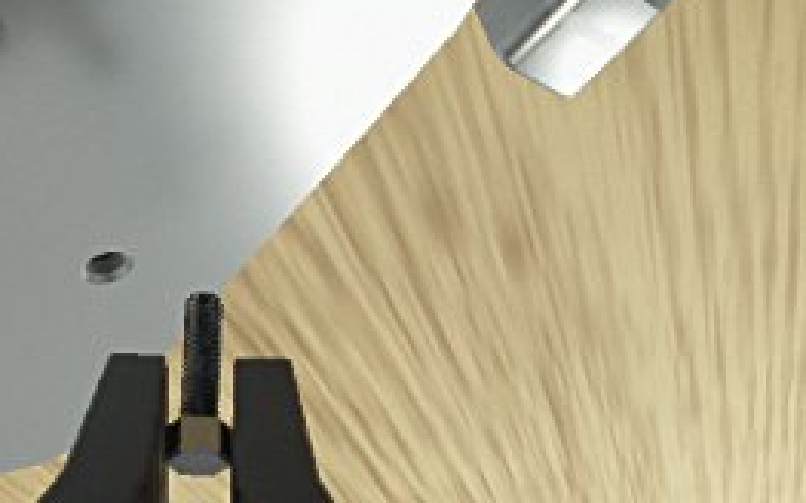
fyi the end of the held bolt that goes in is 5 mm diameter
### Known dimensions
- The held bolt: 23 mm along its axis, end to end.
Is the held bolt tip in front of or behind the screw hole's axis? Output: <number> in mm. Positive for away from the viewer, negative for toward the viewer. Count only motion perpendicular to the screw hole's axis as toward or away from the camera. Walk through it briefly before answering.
Tip at (204, 300), screw hole at (107, 268)
Gap along the axis ≈ 21.1 mm
Pushed straight in, it lands at (156, 175)
Its miss has a component of 71.0 px toward the viewer
Scale that way ≈ 4.2 px/mm
Offset = 71.0 / 4.2 = 16.9 mm
So: -16.9
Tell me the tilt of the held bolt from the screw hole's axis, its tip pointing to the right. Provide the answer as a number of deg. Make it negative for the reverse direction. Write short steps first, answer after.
Tip at (204, 300)
20 mm back along its center line: (198, 444)
If it were straight, that would be at (255, 434)
The difference has a component of 57.4 px to the left
At about 8.36 px/mm, that's 57.4 / 8.36 = 6.9 mm
Its tail end leans asin(6.9 / 20) = 20° that way, so its tip points to the right
So: +20
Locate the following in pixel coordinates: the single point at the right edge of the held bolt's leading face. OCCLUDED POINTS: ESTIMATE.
(223, 299)
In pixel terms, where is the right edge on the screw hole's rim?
(126, 261)
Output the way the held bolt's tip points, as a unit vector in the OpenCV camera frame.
[0.01, -0.89, 0.45]
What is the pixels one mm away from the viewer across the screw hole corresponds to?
3.8
